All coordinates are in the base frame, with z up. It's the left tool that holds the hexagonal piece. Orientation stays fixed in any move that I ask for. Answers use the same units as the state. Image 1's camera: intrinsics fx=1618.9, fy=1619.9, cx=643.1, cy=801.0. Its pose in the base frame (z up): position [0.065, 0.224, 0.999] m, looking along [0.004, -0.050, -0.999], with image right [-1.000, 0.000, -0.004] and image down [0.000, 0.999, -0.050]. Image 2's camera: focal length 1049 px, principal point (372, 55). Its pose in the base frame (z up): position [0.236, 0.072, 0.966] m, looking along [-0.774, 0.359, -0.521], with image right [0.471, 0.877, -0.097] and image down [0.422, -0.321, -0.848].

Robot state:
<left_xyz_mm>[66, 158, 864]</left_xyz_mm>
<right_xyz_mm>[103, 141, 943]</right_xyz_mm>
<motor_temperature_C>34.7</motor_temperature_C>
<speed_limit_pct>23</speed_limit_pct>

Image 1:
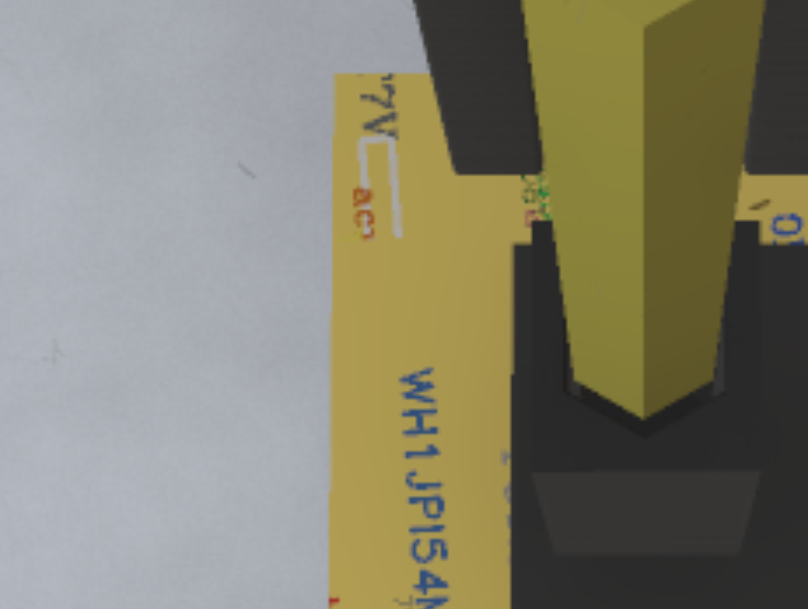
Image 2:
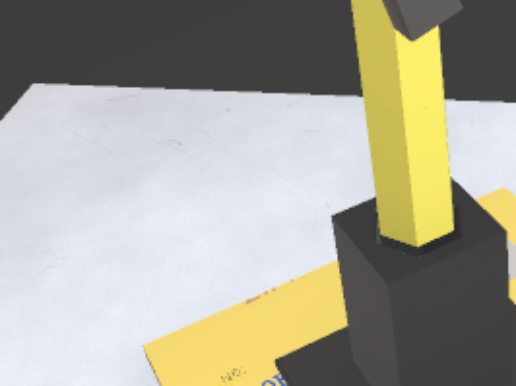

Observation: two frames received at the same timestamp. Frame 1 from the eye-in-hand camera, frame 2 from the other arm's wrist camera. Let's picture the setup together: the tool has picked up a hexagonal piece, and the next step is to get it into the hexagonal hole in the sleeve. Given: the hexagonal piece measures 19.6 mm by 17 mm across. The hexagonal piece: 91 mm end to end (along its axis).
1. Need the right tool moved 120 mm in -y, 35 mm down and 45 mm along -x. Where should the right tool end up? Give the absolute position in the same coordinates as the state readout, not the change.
[58, 21, 908]
